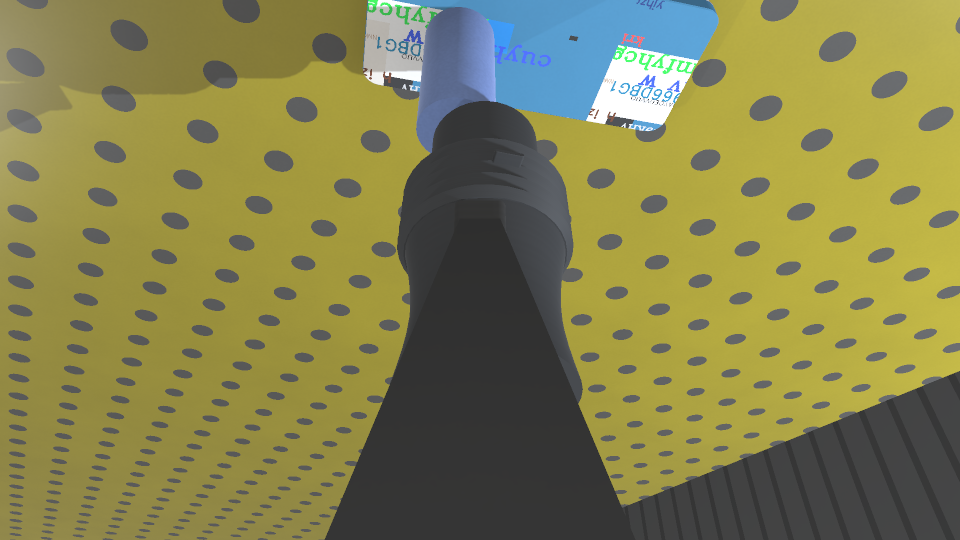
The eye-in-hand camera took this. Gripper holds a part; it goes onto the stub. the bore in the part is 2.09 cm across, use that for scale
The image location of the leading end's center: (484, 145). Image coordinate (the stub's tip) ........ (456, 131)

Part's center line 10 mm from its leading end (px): (484, 171)
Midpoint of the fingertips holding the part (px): (480, 285)
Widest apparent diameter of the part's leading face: 103 px
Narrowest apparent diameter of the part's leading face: 84 px
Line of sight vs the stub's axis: 39°
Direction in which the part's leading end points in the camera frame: [0.00, -0.75, 0.67]
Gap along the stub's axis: 2.8 mm
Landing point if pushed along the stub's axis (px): (484, 137)
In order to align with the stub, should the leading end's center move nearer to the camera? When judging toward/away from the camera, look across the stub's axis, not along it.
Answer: Yes
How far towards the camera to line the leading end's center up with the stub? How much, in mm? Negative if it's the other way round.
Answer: +1.8
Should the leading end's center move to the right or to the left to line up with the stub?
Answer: Left
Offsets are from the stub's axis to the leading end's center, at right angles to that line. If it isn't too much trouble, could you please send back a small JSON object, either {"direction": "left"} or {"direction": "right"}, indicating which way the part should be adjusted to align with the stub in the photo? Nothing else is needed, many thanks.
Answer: {"direction": "left"}
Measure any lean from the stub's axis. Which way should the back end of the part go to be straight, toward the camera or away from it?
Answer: Away from the camera, by 4°.
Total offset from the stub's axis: 7.1 mm
